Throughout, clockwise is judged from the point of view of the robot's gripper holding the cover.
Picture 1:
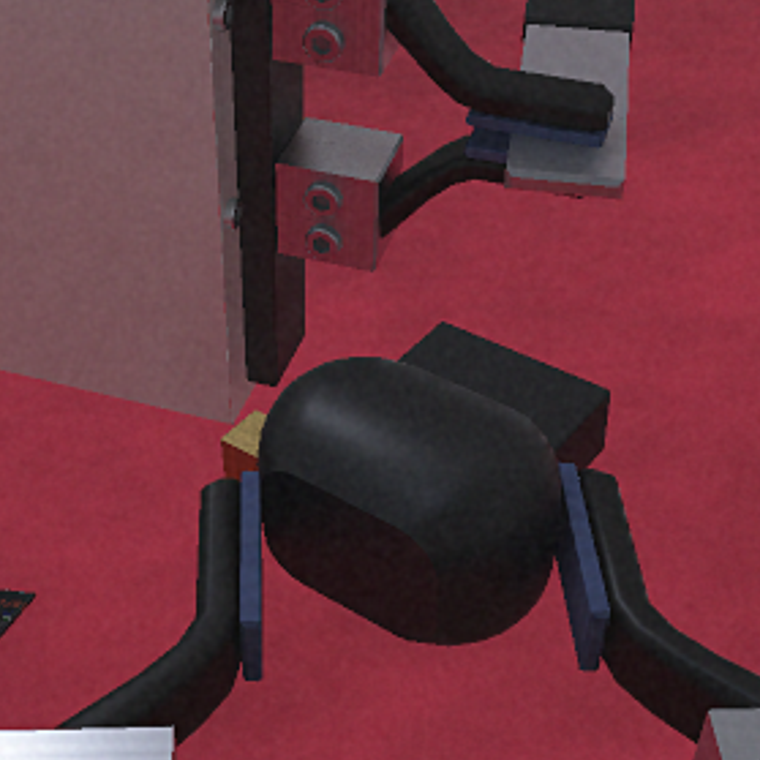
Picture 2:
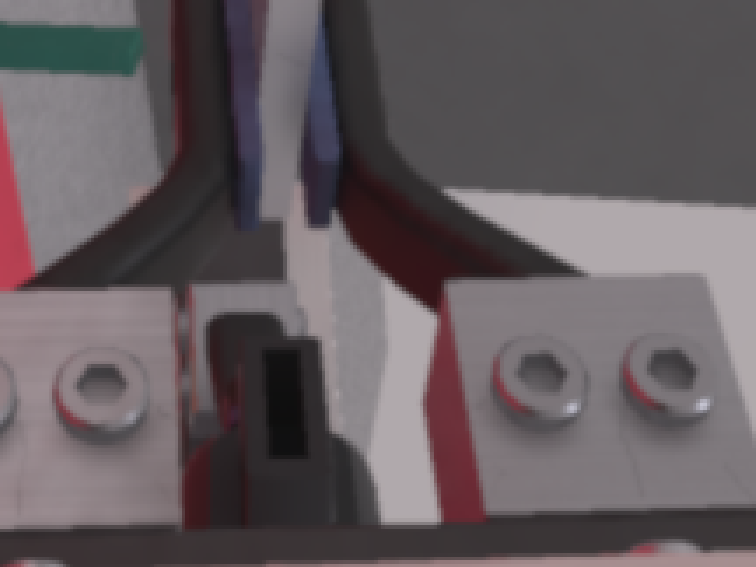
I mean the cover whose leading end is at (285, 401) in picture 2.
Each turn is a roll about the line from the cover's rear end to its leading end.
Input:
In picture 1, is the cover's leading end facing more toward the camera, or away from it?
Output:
away
